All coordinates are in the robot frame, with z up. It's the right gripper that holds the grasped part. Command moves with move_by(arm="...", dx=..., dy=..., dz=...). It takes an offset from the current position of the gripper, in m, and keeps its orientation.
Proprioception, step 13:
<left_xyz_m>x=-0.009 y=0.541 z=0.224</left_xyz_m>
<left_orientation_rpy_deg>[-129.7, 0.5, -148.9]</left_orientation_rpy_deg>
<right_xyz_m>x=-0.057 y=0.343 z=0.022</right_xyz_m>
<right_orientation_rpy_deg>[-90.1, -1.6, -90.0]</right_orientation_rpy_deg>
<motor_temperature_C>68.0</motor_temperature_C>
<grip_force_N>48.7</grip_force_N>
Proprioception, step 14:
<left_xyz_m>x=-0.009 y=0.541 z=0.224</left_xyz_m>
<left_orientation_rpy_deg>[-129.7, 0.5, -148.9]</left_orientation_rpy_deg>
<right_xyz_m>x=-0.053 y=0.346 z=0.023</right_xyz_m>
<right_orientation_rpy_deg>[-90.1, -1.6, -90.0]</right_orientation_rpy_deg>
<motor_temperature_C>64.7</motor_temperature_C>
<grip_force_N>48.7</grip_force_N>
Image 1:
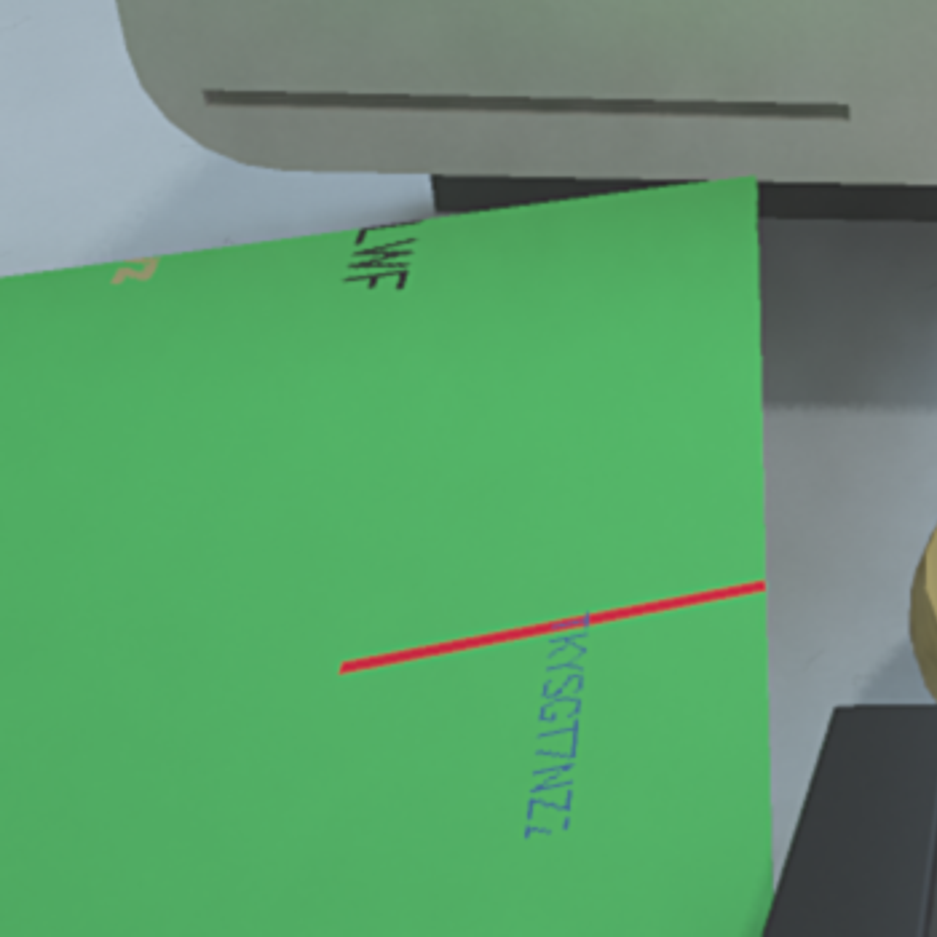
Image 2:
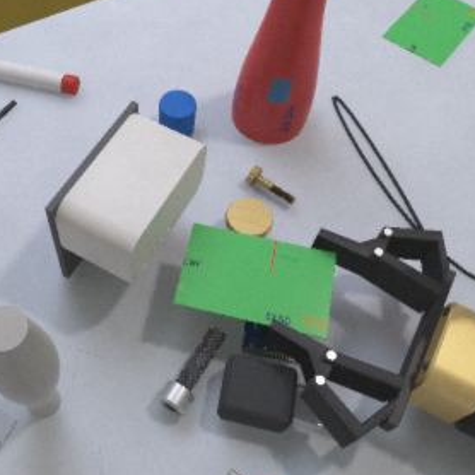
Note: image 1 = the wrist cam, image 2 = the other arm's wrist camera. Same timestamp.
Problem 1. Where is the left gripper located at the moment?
x=-0.009 y=0.541 z=0.224
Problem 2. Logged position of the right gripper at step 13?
x=-0.057 y=0.343 z=0.022
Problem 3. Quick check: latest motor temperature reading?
64.7 C
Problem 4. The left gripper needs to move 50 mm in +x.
move_by(arm="left", dx=0.050, dy=0.000, dz=0.000)
